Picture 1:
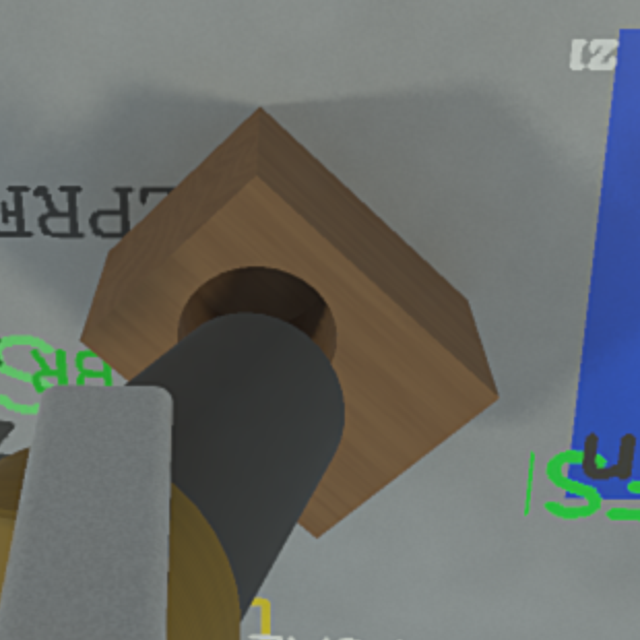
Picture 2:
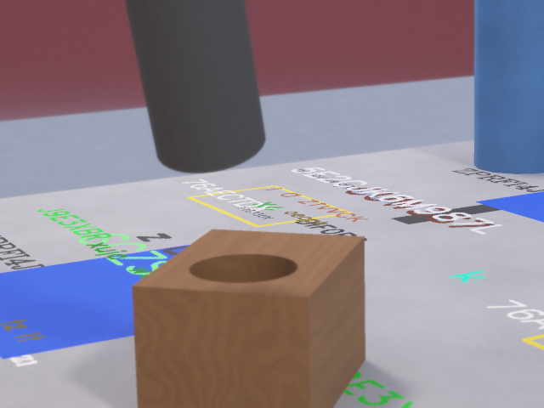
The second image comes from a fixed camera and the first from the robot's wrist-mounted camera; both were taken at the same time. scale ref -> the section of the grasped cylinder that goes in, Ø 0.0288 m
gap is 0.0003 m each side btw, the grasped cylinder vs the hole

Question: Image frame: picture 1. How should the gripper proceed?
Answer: Tilt the grasped cylinder's tail end 15° right and 15° away from the camera, pivoting on its leading end. Move the grasped cylinder 8.5 mm away from the camera. Then push it straight in.
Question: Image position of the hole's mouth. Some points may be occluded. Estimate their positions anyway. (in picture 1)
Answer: (256,337)
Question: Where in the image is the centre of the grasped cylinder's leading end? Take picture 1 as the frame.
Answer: (251,405)
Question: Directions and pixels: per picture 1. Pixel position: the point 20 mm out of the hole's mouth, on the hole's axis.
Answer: (254,398)
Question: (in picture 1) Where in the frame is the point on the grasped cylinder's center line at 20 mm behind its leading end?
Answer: (212,450)
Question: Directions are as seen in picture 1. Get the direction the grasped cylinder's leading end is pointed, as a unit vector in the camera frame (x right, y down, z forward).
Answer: [0.32, -0.11, 0.94]
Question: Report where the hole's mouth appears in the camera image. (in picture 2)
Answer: (243,267)
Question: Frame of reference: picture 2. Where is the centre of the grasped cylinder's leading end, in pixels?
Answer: (210,144)
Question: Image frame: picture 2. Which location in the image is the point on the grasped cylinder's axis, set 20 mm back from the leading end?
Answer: (198,76)
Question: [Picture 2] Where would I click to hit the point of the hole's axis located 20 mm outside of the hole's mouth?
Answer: (241,195)
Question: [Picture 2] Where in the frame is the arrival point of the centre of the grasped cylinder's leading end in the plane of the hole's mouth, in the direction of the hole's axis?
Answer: (215,272)
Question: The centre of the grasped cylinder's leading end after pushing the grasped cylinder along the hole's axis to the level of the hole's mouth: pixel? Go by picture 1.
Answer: (256,297)
